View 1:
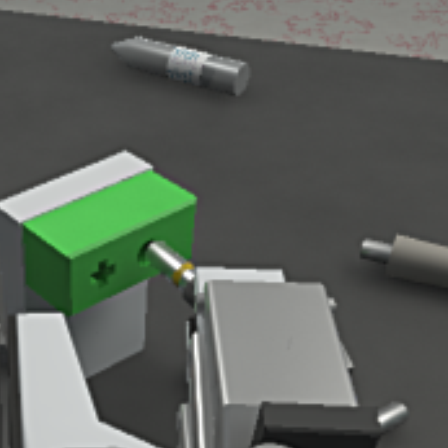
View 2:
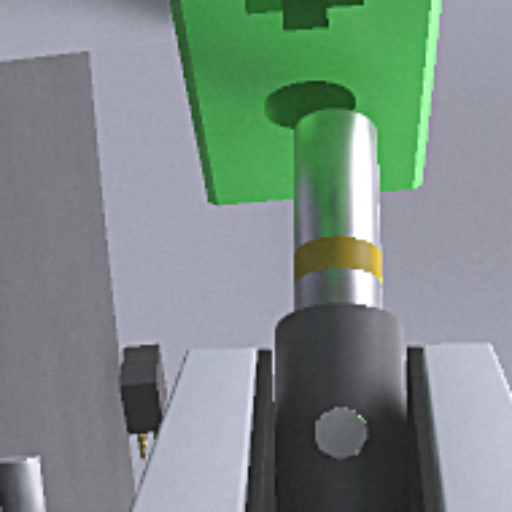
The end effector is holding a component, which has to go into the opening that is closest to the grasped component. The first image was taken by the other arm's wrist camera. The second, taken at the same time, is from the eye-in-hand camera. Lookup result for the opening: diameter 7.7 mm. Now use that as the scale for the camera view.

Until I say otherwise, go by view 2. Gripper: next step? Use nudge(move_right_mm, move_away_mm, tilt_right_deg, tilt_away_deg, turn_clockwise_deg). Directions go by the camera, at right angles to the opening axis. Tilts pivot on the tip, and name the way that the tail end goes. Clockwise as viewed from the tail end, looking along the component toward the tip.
nudge(-1.9, 0.1, 4, 3, 0)
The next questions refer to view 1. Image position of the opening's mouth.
(147, 252)
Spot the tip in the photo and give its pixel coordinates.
(154, 251)
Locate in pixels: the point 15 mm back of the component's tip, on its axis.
(190, 281)
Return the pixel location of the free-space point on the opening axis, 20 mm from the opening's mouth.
(199, 286)
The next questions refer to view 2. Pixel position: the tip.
(334, 130)
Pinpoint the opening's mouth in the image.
(309, 105)
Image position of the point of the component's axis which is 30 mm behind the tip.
(341, 483)
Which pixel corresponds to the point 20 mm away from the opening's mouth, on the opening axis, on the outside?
(330, 331)
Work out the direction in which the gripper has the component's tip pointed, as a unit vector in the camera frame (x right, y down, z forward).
[-0.03, -0.94, 0.33]
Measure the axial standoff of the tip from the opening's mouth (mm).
2.6 mm
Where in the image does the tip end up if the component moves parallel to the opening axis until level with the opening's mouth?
(332, 103)
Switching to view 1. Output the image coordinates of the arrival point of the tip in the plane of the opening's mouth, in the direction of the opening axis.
(147, 247)
